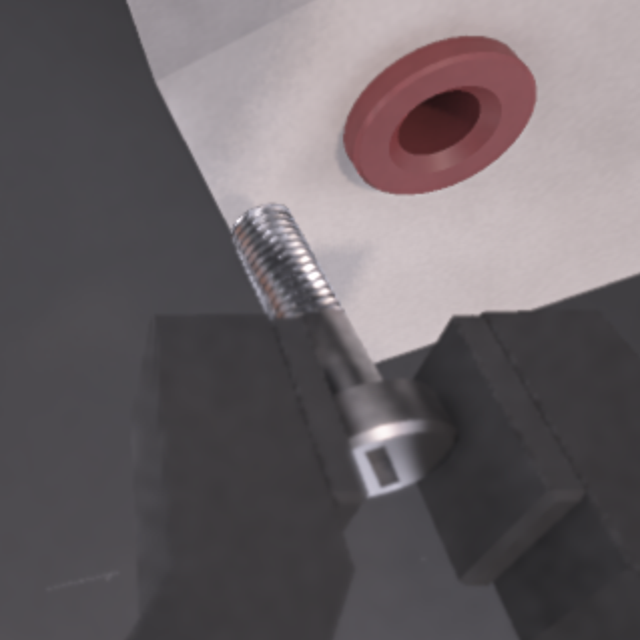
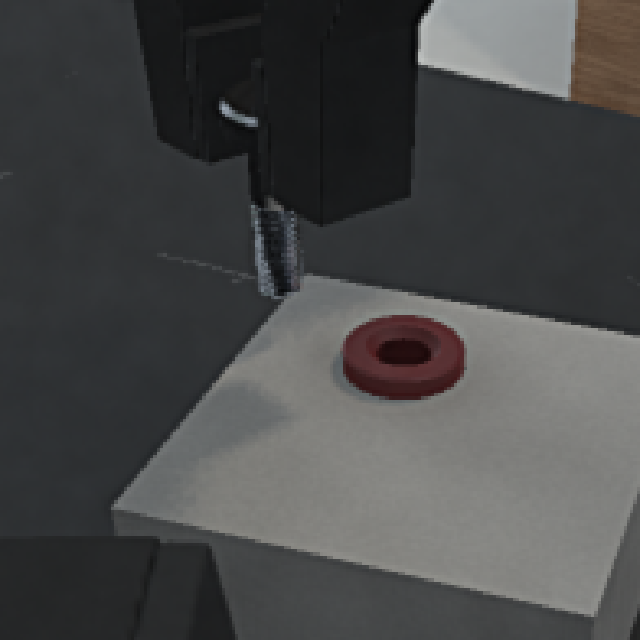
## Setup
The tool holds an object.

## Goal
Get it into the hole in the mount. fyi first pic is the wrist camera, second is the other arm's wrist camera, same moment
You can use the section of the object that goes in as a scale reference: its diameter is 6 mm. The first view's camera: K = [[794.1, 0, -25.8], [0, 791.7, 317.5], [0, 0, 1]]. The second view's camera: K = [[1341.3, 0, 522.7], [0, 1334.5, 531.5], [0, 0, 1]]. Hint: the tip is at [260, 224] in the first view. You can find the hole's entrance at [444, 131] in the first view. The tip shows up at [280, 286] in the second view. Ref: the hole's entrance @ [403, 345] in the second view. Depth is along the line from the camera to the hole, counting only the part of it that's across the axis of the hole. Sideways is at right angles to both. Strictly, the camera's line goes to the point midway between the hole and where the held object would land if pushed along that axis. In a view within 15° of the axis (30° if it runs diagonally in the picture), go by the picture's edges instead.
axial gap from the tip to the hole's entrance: 3.9 mm
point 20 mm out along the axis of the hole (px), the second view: [402, 204]
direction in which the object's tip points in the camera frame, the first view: [-0.12, -0.77, 0.63]
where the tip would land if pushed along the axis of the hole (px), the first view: [249, 198]
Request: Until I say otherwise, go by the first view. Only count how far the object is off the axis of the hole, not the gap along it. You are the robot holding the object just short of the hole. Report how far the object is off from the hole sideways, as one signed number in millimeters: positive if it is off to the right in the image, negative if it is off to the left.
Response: -17.5 mm
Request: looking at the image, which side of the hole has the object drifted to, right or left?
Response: left
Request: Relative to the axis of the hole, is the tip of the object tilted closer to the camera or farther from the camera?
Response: closer
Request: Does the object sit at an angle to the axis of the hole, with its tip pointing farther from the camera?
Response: no
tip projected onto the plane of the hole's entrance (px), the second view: [281, 311]
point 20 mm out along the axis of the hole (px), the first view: [557, 285]
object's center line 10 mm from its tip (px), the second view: [275, 220]
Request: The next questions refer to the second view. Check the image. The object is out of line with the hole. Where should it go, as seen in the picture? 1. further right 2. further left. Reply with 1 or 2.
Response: 1
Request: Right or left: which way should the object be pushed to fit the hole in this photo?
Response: It should be pushed to the right.
